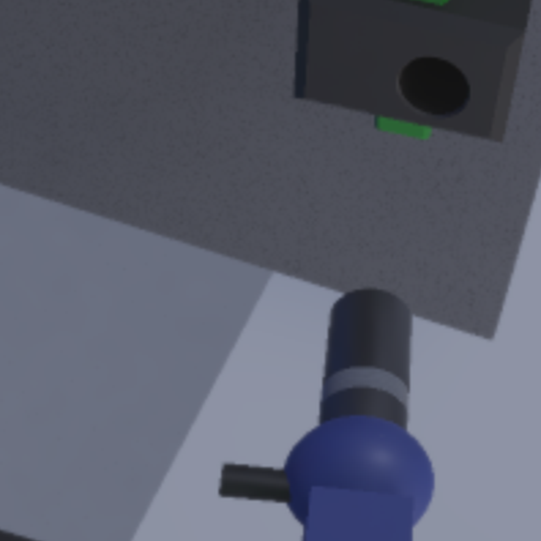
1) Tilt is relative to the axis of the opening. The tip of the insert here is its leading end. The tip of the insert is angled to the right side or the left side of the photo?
It is angled to the left side.

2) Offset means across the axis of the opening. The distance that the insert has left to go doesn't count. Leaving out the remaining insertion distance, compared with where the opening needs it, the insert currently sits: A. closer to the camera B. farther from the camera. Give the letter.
A
